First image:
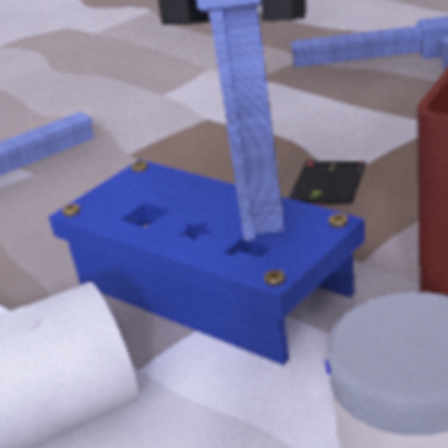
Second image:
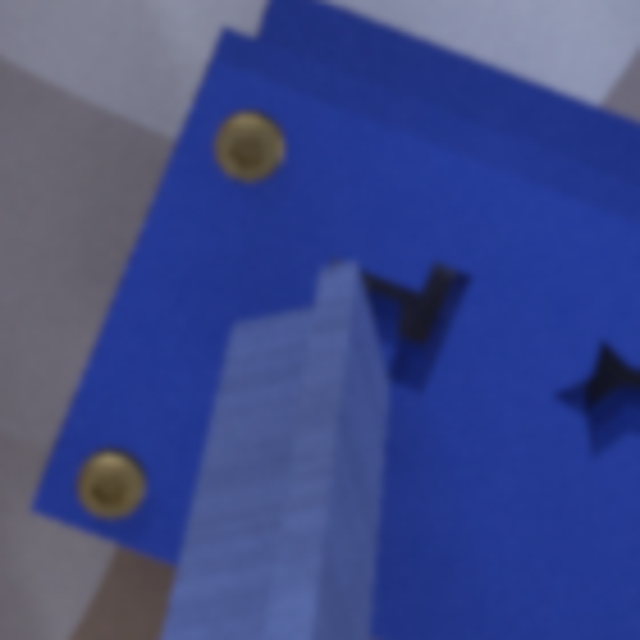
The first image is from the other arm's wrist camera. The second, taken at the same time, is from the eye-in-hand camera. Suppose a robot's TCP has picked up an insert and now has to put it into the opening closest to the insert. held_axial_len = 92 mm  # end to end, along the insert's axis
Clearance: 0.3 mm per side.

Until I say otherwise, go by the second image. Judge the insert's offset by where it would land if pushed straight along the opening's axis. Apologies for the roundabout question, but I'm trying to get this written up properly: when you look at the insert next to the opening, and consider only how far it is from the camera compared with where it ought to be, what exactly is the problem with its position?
It's too close to the camera
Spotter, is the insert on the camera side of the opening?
Yes
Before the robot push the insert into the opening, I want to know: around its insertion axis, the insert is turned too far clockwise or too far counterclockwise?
Too far counterclockwise
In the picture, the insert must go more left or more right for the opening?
More right
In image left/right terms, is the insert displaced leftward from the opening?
Yes
